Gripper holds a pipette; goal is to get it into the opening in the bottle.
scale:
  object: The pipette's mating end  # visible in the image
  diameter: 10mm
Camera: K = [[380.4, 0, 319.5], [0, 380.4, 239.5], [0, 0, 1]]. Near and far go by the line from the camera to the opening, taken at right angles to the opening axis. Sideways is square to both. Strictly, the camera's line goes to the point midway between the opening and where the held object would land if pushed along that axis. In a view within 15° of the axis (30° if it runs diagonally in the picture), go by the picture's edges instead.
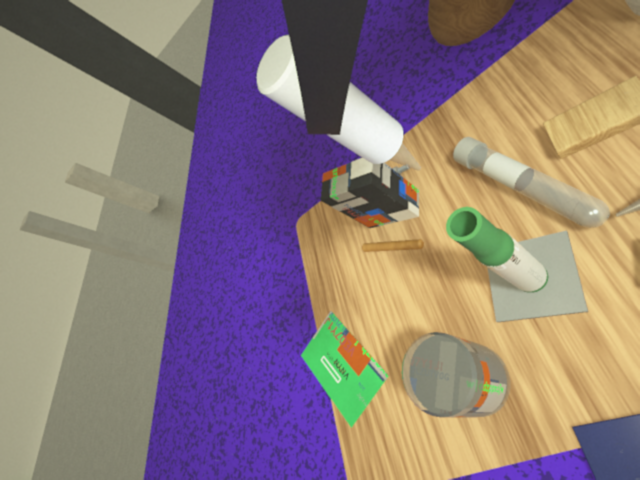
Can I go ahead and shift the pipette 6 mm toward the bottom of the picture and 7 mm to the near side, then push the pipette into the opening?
No. Tilt the pipette's tail end 3° toward the top of the picture and 3° to the far side, pivoting on its tip. Then make that move, and push it straight in.
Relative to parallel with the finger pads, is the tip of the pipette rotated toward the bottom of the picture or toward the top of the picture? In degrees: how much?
0°
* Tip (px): [418, 168]
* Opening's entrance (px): [463, 223]
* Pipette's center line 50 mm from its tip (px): [339, 110]
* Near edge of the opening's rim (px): [472, 231]
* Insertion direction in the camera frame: [0.68, 0.31, 0.67]
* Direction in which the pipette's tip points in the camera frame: [0.68, 0.24, 0.69]
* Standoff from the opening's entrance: 41 mm
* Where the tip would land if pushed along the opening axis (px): [461, 205]
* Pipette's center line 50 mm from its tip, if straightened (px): [340, 100]
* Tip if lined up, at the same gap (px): [419, 188]
